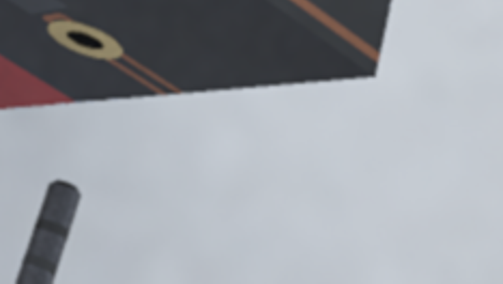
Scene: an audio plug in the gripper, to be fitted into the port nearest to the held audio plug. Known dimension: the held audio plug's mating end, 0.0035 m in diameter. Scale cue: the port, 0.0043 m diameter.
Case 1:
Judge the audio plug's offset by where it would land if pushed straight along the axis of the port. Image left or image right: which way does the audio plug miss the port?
Image right
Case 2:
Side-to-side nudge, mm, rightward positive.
-3.0 mm
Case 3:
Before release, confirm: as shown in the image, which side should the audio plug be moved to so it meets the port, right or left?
Left
